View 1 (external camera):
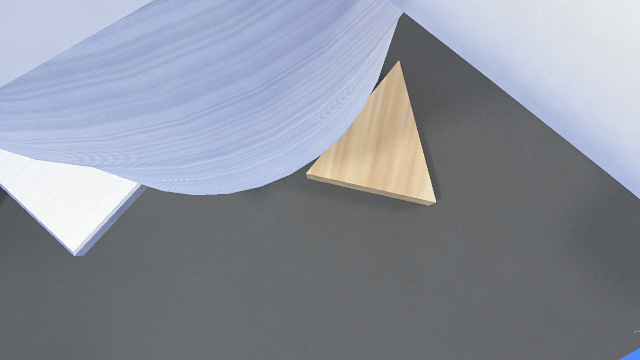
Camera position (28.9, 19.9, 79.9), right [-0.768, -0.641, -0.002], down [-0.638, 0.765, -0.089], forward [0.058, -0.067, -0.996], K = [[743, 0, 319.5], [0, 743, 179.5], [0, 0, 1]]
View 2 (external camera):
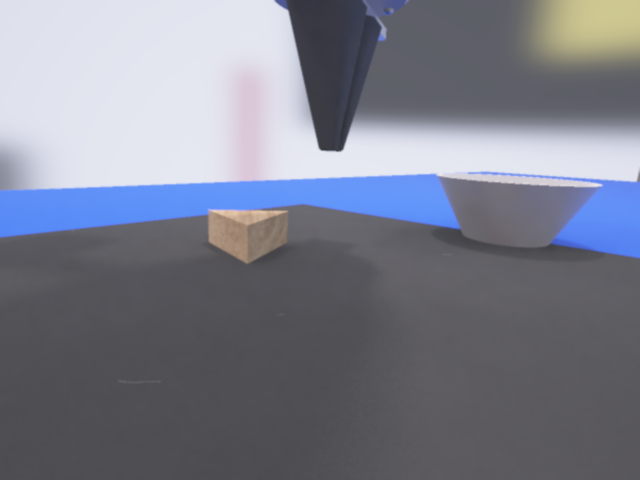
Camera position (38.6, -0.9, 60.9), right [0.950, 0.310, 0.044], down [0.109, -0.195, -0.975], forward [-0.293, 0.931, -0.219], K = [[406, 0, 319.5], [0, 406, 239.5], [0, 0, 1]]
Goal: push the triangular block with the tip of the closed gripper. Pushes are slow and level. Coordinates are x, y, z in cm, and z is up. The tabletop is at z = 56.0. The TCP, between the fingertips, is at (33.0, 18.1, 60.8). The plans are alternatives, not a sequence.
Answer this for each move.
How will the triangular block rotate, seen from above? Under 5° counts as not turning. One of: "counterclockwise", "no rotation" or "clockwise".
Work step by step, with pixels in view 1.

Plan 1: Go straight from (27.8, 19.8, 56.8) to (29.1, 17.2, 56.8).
Center of mass: (378, 148)
Path: (351, 265) to (371, 175)
The line of the push goes through the center of mass.
That leaves almost no lever to turn it.
Answer: no rotation

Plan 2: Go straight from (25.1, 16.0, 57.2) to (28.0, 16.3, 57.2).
Center of mass: (378, 148)
Path: (498, 228) to (419, 173)
The line of the push goes through the center of mass.
The fingertip meets that side 49° from head-on, so it slides along it, and the force ends up left of the center of mass.
That turns it clockwise.
Answer: clockwise

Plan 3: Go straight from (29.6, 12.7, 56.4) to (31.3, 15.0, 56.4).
Center of mass: (378, 148)
Path: (449, 59) to (362, 80)
Looking along the push, its line passes 2.3 cm right of the center of mass.
Pushing on the right turns it counterclockwise.
Answer: counterclockwise

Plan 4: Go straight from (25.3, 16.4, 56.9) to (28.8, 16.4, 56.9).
Center of mass: (378, 148)
Path: (484, 233) to (396, 162)
The line of the push goes through the center of mass.
The fingertip meets that side 38° from head-on, so it slides along it, and the force ends up left of the center of mass.
That turns it clockwise.
Answer: clockwise

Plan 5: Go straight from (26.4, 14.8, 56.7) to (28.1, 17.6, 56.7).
Center of mass: (378, 148)
Path: (487, 173) to (388, 206)
Looking along the push, its line passes 1.8 cm left of the center of mass.
Pushing on the left turns it clockwise.
Answer: clockwise

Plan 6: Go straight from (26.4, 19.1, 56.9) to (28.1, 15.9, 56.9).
Center of mass: (378, 148)
Path: (400, 278) to (425, 163)
Looking along the push, its line passes 1.5 cm right of the center of mass.
Pushing on the right turns it counterclockwise.
Answer: counterclockwise

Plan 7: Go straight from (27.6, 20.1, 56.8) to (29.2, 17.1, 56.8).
Center of mass: (378, 148)
Path: (349, 278) to (373, 170)
The line of the push goes through the center of mass.
That leaves almost no lever to turn it.
Answer: no rotation
